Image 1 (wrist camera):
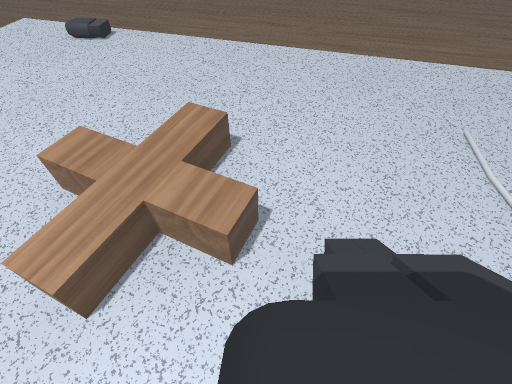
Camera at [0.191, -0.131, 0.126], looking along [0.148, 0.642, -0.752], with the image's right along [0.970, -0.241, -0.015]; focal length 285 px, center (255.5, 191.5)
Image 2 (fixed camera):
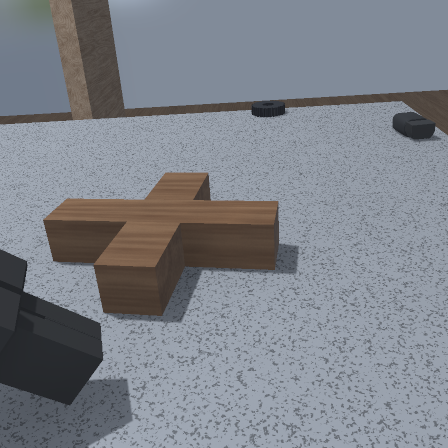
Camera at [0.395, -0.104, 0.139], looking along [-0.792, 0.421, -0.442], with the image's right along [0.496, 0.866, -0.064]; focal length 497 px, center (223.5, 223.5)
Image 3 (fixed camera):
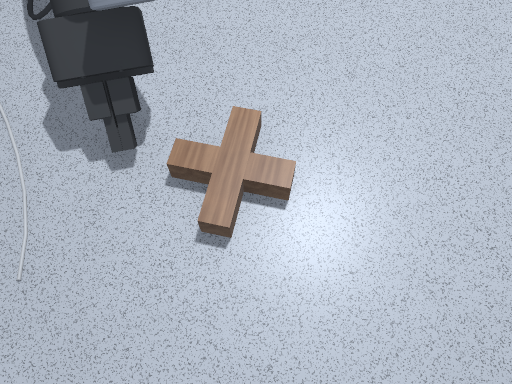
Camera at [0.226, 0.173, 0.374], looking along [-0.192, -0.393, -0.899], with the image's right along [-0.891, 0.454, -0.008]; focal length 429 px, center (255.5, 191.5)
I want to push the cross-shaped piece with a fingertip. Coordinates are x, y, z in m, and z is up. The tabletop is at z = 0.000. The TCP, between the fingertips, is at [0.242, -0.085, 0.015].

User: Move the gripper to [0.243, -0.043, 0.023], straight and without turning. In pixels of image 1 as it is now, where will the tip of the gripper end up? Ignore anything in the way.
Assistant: [316, 181]

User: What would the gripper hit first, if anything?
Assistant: Nothing

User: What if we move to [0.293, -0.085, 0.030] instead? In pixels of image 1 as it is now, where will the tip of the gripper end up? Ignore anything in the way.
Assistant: [471, 218]

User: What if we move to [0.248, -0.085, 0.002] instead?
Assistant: [354, 274]
